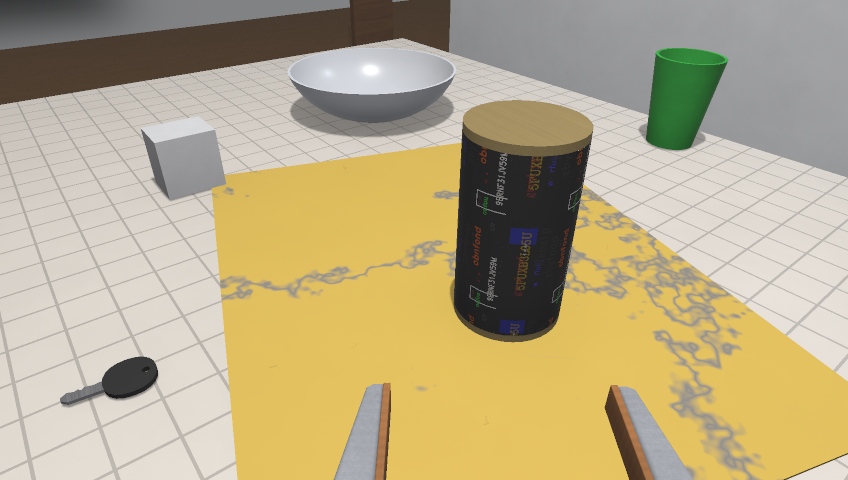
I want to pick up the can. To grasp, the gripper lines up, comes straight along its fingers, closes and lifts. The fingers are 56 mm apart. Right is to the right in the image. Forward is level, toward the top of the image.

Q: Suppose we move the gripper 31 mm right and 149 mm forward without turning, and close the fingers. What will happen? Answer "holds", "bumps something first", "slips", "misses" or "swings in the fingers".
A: slips

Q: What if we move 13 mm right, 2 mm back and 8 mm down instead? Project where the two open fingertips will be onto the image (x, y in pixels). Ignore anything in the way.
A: (441, 420) and (652, 422)

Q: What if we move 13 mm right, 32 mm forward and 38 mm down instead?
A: (436, 397) and (598, 399)
